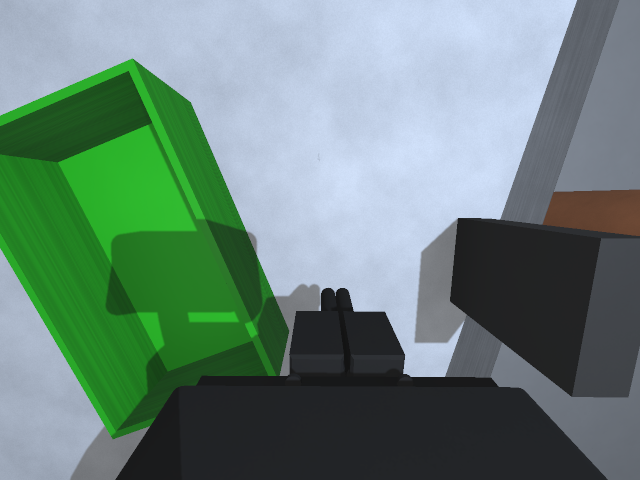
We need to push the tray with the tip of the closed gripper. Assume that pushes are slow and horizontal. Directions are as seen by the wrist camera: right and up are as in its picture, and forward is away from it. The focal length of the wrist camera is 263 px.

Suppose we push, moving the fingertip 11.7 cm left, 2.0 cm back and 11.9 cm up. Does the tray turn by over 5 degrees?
Yes.

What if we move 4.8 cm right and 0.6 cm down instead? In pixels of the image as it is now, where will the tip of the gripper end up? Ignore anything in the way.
(419, 311)

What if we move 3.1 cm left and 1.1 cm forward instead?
(283, 296)
